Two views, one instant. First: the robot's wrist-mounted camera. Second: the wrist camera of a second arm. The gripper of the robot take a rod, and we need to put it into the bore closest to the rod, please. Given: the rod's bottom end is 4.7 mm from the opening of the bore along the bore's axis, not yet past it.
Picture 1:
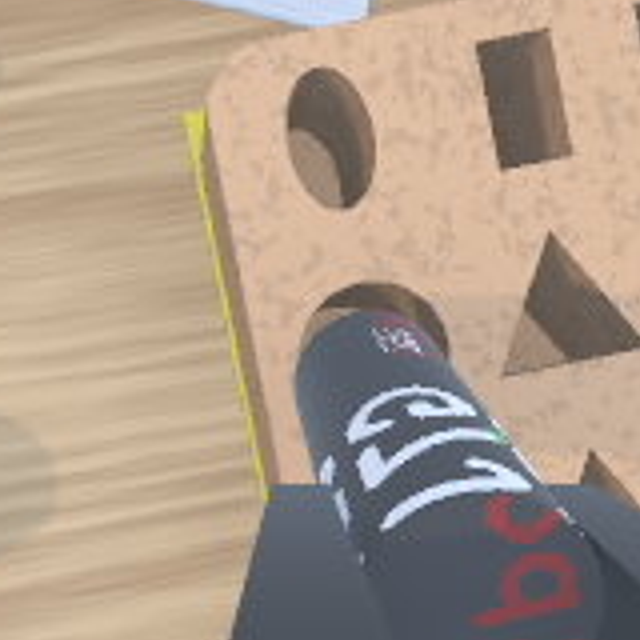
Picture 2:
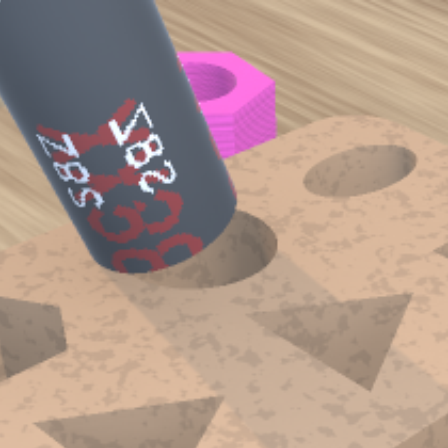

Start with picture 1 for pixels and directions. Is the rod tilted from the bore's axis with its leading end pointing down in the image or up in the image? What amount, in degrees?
up, 19 deg
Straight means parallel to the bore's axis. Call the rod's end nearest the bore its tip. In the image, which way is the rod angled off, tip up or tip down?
Tip up
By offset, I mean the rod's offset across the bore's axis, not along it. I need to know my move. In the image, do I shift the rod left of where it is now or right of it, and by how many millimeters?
Right of it, 1.7 mm
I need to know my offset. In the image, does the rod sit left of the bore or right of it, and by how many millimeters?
Left of it, 1.7 mm
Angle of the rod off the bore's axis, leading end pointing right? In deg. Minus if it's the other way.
1
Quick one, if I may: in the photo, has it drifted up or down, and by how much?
Down, 4.2 mm
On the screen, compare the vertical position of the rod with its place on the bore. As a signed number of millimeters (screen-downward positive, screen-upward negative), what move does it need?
-4.2 mm
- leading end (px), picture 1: x=368, y=384
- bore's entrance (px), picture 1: x=374, y=358
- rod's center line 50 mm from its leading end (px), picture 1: x=433, y=516
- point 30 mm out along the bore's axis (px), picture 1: x=416, y=342
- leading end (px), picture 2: x=161, y=218
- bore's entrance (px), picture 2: x=196, y=244
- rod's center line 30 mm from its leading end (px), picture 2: x=67, y=29
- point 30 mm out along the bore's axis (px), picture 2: x=179, y=38
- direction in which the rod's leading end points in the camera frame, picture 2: [0.24, 0.60, 0.77]
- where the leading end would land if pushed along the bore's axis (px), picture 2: x=164, y=247
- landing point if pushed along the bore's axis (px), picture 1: x=363, y=385
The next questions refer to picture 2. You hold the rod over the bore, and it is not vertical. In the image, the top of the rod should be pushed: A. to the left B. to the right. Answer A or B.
B
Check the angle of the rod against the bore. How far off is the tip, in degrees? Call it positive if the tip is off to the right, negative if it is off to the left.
+18°
